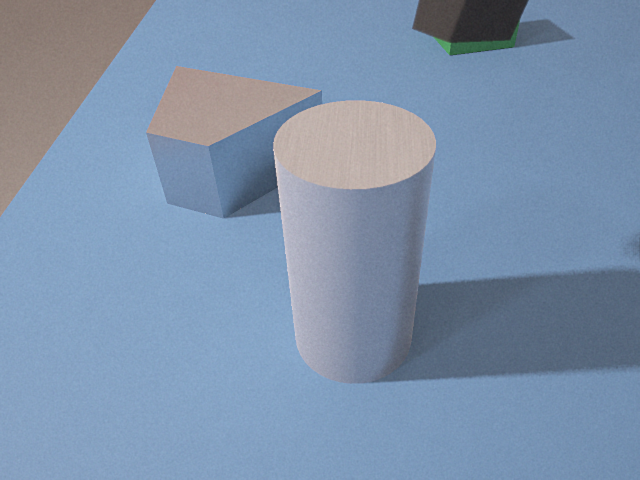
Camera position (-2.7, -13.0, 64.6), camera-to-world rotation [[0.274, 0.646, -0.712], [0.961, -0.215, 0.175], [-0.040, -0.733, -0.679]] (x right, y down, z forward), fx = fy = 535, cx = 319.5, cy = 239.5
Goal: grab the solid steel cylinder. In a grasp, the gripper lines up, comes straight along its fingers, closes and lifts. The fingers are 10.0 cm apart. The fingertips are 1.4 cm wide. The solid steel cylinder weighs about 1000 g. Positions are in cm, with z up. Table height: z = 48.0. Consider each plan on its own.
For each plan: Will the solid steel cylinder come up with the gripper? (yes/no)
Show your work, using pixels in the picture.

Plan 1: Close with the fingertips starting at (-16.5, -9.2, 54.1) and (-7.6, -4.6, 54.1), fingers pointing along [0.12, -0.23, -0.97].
Open fingertips: (327, 177) and (633, 358)
Their height above the table: 6.1 cm
Way in: a finger hits the solid steel cylinder at (340, 102).
Answer: no

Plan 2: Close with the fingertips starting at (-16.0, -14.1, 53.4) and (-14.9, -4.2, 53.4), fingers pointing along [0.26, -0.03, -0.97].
Open fingertips: (183, 236) and (485, 194)
Their height above the table: 5.4 cm
Way in: clear.
The fingers overlap it by 3.5 cm from their tips.
Width at the pads: 4.3 cm
Once gripped, the pads press on it head-on.
Weight: about 1000 g
Center of mass: (353, 252)
The pads can hold that.
Answer: yes

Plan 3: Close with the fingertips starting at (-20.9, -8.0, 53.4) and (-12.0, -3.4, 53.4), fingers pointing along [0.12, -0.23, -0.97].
Open fingertips: (325, 126) and (557, 245)
Their height above the table: 5.4 cm
Way in: clear.
Between the pads: nothing. They close 0.8 cm to the side of it.
Answer: no

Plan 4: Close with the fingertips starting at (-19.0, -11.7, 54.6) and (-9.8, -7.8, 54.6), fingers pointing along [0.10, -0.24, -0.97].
Open fingertips: (237, 139) and (464, 305)
Their height above the table: 6.6 cm
Way in: clear.
The fingers overlap it by 2.3 cm from their tips.
Width at the pads: 4.4 cm
Once gripped, the pads press on it head-on.
Weight: about 1000 g
Center of mass: (353, 252)
The pads can hold that.
Answer: yes

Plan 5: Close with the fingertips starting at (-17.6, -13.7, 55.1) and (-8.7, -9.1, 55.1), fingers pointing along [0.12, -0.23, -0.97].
Open fingertips: (182, 160) and (436, 343)
Their height above the table: 7.1 cm
Way in: clear.
The fingers overlap it by 1.8 cm from their tips.
They only catch its edge, so the first finger pushes it aside.
Answer: no

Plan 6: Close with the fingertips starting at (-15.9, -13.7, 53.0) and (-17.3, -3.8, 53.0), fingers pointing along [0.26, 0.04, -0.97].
Open fingertips: (199, 244) and (461, 162)
Their height above the table: 5.0 cm
Way in: clear.
The fingers overlap it by 3.6 cm from their tips.
They meet a corner or a slope.
That's too steep for friction to hold.
Answer: no
